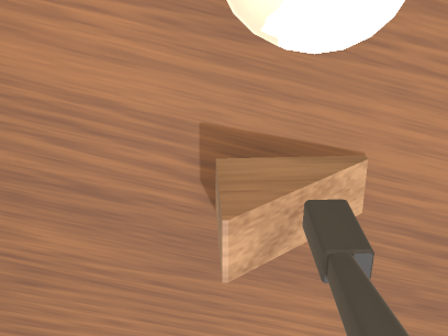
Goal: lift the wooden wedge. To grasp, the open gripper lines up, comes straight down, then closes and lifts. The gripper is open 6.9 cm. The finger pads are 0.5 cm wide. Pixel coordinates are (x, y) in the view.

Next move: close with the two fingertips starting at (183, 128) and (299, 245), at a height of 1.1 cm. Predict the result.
It's held firmly, and lifts cleanly.
